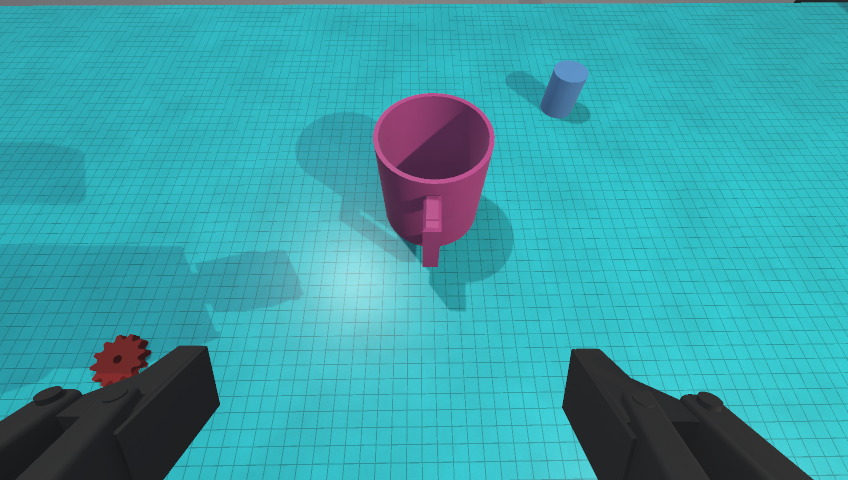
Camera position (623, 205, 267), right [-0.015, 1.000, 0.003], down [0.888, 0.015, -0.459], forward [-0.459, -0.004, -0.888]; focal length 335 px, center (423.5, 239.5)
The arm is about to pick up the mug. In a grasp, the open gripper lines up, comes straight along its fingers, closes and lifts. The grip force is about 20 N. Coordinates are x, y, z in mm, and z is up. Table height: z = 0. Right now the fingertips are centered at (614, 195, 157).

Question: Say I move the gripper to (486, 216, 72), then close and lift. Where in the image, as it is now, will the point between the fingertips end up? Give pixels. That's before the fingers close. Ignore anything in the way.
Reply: (441, 193)

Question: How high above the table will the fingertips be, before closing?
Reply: 72 mm

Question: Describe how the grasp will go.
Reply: It's held firmly, and lifts cleanly.
